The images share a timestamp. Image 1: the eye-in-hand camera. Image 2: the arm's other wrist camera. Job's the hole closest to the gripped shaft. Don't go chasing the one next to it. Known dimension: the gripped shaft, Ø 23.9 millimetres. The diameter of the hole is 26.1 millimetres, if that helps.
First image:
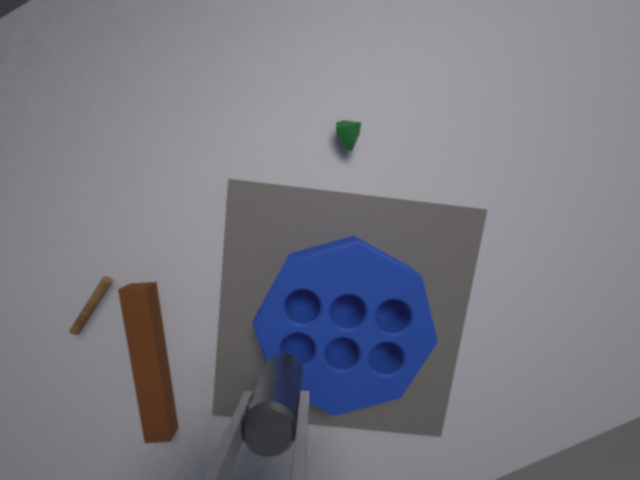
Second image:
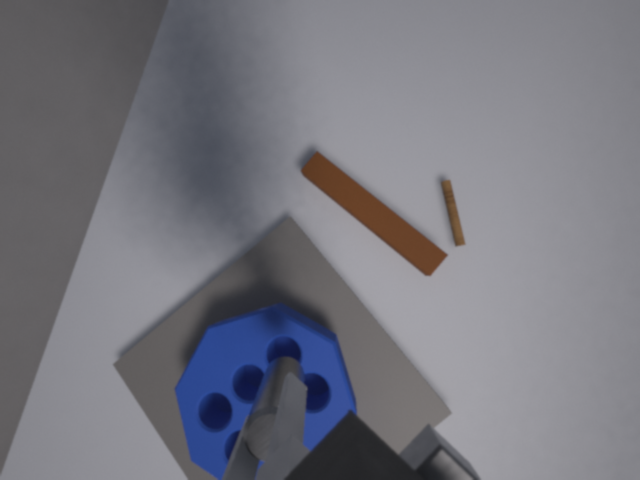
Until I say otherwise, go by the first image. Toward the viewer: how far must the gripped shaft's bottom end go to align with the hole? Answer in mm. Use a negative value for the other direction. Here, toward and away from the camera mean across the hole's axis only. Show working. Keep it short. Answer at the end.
The first image: leading end at (283, 370), hole at (297, 350)
The second image: leading end at (285, 374), hole at (283, 354)
Let g be the gap along the axis, d the offset away from the first image's camera, and s the offset to the right in the first image
s ≈ -6.9 mm
In the first image it looks 12.3 mm out along the axis: 0.5 g + 0.87 d + 0.03 s = 12.3
In the second image it looks 8.2 mm across the axis (right is positive): -0.96 d - 0.28 s = 8.2
Solving: g = 36.4 mm, d = -6.5 mm
=> -6.5
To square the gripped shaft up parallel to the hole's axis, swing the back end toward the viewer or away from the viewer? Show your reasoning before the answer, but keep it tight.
Leading end at (283, 370)
50 mm back along its center line: (270, 424)
If it were straight, that would be at (271, 439)
The difference has a component of 14.5 px toward the viewer
At about 2.04 px/mm, that's 14.5 / 2.04 = 7.1 mm
Its back end leans asin(7.1 / 50) = 8° that way, so its leading end points away from the viewer
=> away
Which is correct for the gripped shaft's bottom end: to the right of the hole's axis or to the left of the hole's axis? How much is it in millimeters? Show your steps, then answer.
Leading end at (283, 370), hole at (297, 350)
Gap along the axis ≈ 36.4 mm
Pushed straight in, it lands at (289, 341)
Its miss has a component of 9.4 px to the left
Scale that way ≈ 1.36 px/mm
Offset = 9.4 / 1.36 = 6.9 mm
=> 6.9 mm left
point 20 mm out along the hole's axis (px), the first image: (295, 366)
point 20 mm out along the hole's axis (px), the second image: (276, 363)
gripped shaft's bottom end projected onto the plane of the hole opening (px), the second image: (295, 356)
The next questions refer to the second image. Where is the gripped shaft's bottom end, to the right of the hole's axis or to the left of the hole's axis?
right
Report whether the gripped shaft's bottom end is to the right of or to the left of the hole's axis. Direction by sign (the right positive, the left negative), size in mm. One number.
9.4
